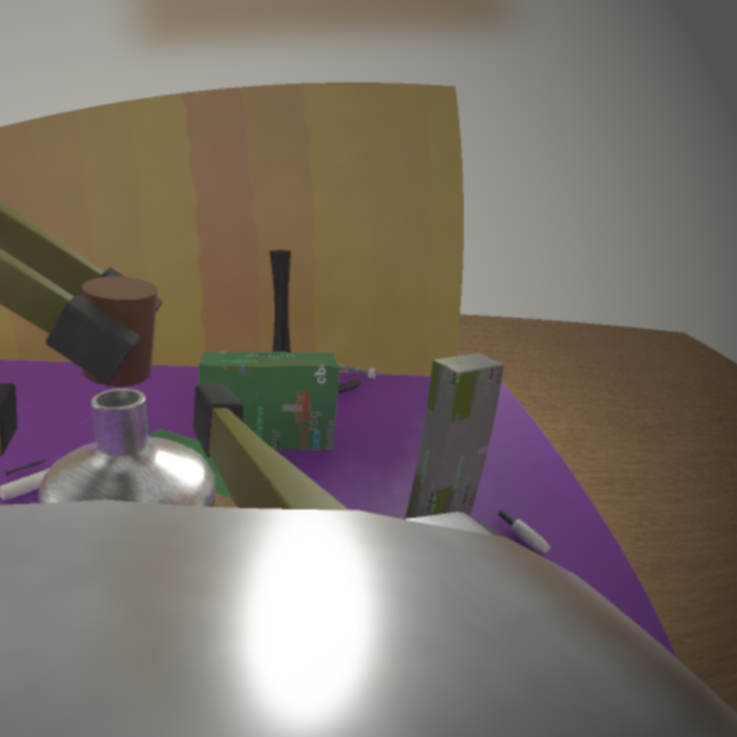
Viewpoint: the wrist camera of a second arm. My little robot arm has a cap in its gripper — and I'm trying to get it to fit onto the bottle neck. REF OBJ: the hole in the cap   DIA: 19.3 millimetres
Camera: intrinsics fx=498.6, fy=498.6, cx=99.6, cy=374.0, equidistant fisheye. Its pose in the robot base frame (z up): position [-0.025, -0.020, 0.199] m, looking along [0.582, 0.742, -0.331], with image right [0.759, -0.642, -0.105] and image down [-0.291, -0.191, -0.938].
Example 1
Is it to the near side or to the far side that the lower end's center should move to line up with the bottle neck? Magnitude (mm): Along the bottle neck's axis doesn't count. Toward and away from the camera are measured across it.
0.2 mm to the far side

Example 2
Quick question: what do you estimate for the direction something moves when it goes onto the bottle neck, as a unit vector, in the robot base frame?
[0.00, 0.00, -1.00]

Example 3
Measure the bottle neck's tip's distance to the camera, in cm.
16.8 cm

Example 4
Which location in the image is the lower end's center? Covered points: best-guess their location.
(115, 370)

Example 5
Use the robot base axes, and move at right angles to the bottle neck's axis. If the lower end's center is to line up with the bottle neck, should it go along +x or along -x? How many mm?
0.1 mm -x

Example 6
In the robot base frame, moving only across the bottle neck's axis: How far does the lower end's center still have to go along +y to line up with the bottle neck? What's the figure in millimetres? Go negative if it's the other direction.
0.3

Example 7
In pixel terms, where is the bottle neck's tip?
(118, 398)

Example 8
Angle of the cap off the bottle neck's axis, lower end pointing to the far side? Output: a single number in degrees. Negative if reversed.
8

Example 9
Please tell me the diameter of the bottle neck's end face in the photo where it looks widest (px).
54

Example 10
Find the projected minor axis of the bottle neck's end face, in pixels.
21

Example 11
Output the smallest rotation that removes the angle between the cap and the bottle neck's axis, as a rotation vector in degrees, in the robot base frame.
[-11, -1, 0]

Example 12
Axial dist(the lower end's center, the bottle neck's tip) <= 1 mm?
no

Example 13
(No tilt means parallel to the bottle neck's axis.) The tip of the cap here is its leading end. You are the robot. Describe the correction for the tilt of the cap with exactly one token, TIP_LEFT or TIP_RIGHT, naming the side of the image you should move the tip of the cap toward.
TIP_RIGHT

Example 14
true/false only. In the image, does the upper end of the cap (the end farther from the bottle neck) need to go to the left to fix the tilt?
true

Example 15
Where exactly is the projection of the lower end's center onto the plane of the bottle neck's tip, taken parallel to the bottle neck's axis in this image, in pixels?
(118, 398)

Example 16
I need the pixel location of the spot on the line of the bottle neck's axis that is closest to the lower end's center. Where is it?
(115, 370)
